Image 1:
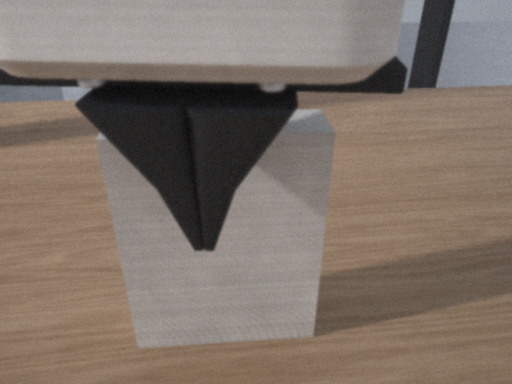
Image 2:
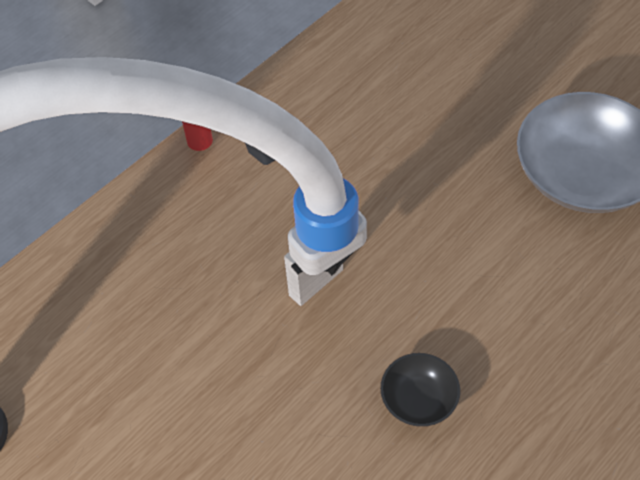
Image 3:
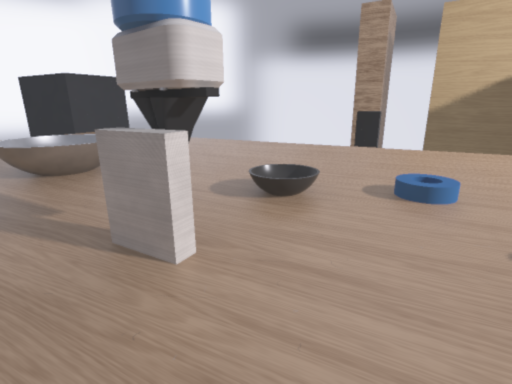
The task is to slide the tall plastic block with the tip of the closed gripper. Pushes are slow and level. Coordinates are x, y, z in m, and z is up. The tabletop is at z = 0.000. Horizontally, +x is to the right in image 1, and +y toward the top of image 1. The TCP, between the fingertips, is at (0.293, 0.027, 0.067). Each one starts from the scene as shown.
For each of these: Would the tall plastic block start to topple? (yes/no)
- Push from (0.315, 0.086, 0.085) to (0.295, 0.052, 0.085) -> yes
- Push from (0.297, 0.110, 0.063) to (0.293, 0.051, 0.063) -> yes
